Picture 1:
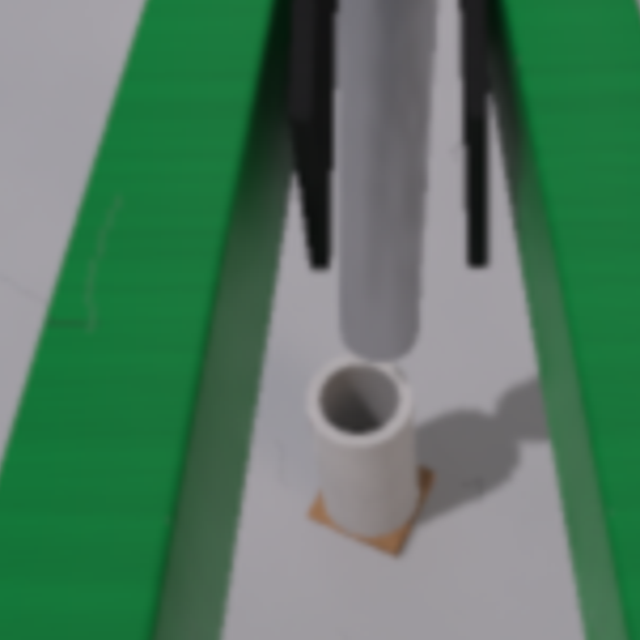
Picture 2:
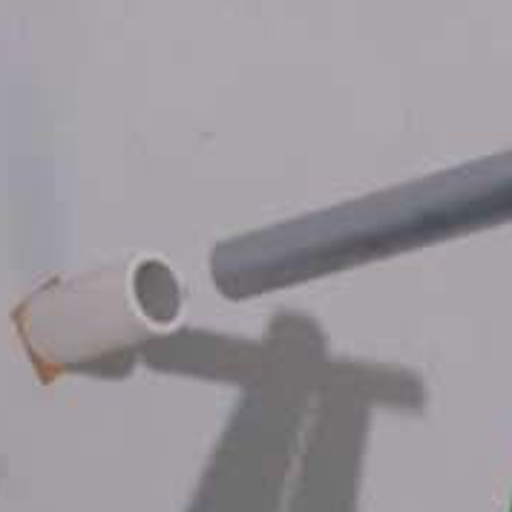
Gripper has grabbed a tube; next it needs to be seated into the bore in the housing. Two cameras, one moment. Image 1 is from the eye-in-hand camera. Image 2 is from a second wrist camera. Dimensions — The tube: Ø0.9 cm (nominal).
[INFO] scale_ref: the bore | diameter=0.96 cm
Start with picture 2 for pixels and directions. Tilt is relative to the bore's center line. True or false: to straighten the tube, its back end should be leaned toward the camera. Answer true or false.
true
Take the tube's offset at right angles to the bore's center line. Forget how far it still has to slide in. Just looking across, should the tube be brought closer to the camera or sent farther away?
closer
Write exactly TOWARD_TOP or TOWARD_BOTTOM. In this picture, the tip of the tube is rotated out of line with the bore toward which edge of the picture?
TOWARD_TOP
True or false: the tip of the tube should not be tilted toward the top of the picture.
True
